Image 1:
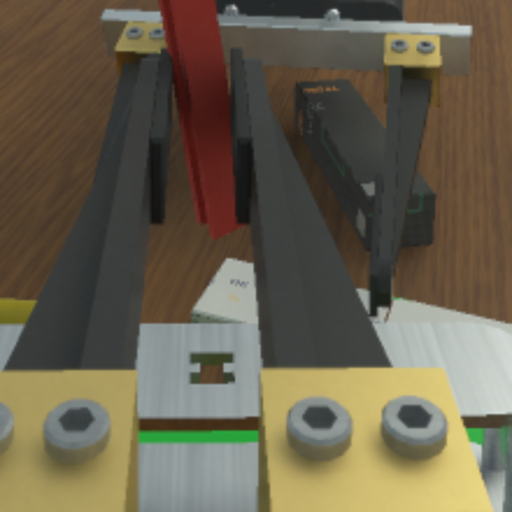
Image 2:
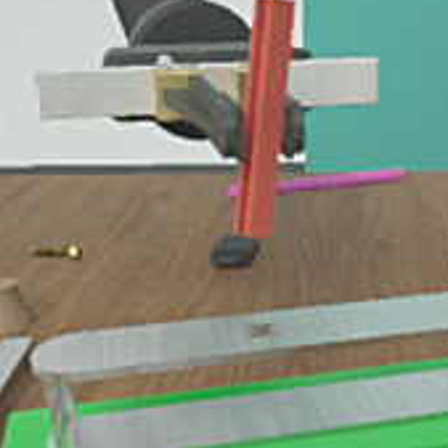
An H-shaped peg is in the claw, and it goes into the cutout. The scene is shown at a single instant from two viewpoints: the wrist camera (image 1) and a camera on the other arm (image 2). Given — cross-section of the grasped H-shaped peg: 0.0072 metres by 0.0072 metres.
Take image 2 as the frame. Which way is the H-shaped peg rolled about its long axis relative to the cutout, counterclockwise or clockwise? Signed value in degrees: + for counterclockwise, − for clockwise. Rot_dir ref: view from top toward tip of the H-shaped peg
27
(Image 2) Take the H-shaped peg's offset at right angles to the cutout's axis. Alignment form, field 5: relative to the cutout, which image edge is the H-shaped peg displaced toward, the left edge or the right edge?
Left edge
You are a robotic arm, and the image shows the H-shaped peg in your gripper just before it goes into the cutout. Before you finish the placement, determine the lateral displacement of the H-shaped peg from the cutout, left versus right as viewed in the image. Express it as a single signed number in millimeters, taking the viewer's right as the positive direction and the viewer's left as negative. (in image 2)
-1.6 mm
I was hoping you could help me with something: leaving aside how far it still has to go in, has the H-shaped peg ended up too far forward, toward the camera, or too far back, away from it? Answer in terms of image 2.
forward
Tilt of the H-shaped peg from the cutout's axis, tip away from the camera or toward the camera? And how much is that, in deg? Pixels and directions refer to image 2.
Toward, 5°
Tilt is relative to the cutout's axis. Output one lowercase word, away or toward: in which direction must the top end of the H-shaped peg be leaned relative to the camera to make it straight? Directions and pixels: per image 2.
toward
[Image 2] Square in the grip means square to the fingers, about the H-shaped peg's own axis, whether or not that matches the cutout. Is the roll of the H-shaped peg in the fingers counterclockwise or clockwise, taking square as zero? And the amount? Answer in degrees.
Counterclockwise, 28°
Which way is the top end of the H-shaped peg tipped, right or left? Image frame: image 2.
It's tipped right.
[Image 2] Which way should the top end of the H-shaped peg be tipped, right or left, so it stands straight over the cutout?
It should be tipped left.
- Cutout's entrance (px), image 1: (211, 367)
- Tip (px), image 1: (223, 222)
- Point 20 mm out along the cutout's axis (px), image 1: (212, 268)
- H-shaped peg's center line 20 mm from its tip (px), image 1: (206, 123)
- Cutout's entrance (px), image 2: (262, 330)
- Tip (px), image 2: (252, 234)
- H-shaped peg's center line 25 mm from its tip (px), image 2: (261, 136)
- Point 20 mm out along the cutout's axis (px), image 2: (259, 262)
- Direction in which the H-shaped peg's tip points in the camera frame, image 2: [-0.12, 0.94, 0.31]
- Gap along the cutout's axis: 28.3 mm
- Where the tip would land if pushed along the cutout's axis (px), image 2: (257, 332)
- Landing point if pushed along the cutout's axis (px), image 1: (221, 363)
